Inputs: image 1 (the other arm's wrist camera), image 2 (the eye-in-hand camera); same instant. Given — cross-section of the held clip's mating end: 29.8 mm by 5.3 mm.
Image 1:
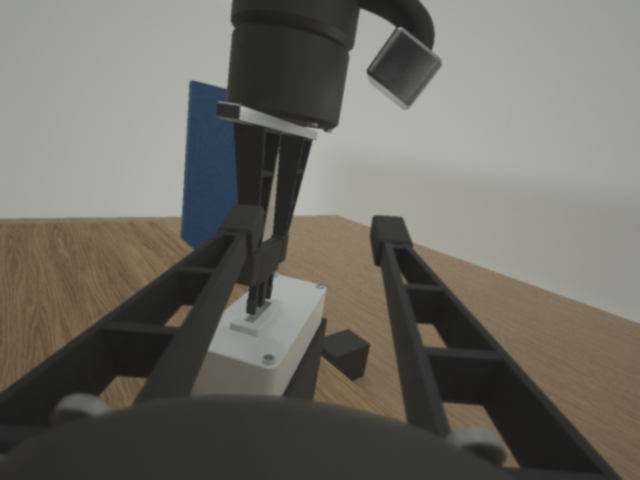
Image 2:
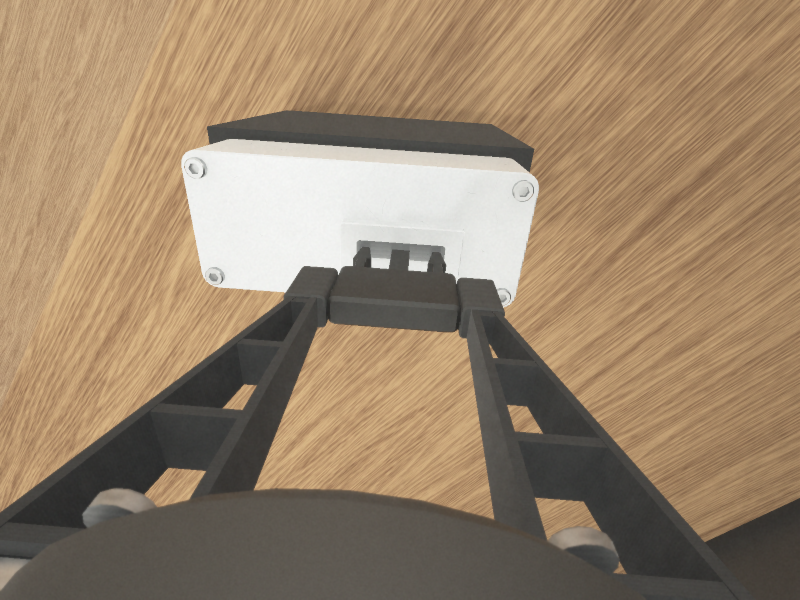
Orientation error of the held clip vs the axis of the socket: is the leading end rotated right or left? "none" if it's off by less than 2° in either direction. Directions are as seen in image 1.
none
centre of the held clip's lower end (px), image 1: (259, 305)
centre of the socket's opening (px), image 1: (259, 310)
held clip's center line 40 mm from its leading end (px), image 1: (266, 243)
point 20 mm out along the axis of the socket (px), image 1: (262, 281)
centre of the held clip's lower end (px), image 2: (400, 256)
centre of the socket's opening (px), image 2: (400, 251)
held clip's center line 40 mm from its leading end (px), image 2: (393, 316)
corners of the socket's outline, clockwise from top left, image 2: (356, 239), (445, 246), (443, 262), (356, 256)
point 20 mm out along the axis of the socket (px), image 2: (397, 275)
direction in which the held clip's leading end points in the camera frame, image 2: [0.05, -0.47, 0.88]
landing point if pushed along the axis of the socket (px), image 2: (401, 252)
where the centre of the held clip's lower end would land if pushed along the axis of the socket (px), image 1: (258, 310)
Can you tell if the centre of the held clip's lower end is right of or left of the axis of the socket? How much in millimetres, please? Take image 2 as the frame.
right, 0.2 mm
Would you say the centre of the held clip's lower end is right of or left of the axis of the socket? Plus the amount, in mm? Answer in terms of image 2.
right, 0.2 mm
